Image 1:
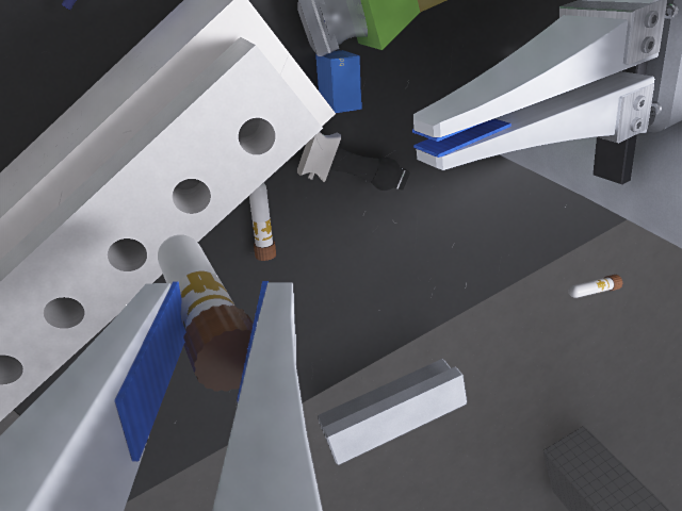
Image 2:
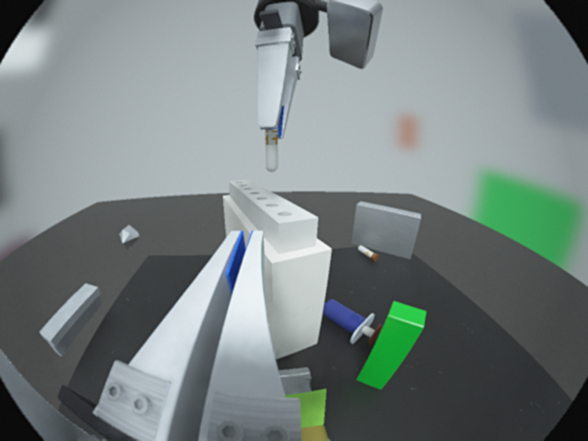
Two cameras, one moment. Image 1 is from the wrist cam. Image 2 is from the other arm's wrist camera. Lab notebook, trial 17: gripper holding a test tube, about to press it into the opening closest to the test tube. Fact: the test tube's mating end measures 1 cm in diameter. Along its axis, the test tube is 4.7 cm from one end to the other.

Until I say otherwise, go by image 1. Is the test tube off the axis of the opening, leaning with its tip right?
no

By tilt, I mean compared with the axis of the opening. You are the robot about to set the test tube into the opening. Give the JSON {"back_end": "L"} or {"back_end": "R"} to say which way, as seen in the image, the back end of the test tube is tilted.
{"back_end": "R"}

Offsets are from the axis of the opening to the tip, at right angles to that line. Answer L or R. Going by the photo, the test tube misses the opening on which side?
L

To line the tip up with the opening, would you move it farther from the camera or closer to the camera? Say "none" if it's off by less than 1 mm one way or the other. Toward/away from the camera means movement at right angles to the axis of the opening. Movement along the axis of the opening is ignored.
closer

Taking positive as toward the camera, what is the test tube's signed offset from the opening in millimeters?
-2 mm
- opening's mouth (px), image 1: [191, 196]
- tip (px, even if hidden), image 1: [176, 247]
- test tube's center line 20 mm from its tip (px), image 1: [195, 286]
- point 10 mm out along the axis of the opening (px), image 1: [195, 209]
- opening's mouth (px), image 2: [272, 205]
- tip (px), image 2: [271, 171]
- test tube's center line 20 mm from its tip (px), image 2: [271, 148]
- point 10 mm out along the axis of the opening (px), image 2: [272, 193]
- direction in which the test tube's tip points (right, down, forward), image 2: [-0.01, 0.89, 0.45]
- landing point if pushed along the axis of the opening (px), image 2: [271, 202]
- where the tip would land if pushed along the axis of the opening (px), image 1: [168, 207]

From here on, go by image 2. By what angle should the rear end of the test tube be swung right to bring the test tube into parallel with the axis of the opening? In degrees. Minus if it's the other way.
2

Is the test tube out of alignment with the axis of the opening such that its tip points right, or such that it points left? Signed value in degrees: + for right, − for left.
2
